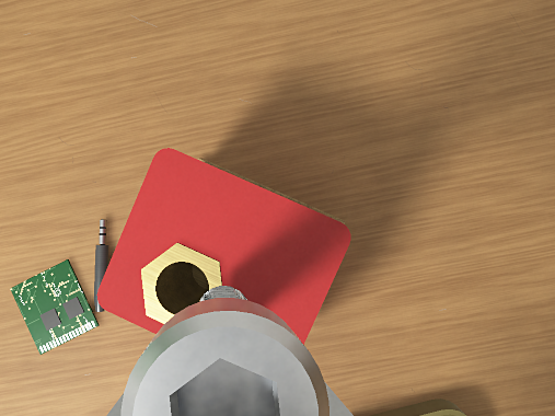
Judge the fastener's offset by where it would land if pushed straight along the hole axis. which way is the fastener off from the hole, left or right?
right
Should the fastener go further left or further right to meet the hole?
left
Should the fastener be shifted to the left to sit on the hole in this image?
Yes
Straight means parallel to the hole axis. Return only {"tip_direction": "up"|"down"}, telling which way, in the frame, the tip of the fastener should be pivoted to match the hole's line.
{"tip_direction": "up"}
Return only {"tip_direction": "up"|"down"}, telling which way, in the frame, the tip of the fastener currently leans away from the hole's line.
{"tip_direction": "down"}
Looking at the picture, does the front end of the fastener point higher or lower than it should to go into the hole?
lower
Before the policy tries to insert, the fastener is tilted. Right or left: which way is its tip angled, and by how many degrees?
Left, 10 degrees
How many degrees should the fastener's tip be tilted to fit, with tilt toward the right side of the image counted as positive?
10°
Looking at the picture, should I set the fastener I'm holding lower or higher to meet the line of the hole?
higher
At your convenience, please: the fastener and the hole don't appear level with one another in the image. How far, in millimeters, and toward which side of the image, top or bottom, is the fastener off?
Toward the bottom, 6.6 mm
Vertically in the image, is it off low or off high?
Low
